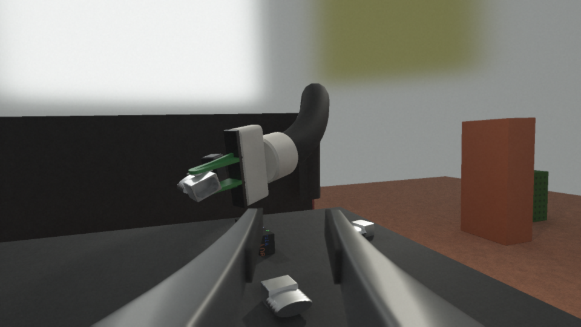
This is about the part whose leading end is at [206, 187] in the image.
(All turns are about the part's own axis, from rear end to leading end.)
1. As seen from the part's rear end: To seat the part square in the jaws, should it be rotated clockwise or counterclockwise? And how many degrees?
14° counterclockwise
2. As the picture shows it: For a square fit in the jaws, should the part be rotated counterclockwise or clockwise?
clockwise
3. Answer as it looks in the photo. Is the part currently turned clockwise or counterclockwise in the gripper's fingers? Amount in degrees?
14° counterclockwise
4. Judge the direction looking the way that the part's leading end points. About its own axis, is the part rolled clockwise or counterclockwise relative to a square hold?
clockwise
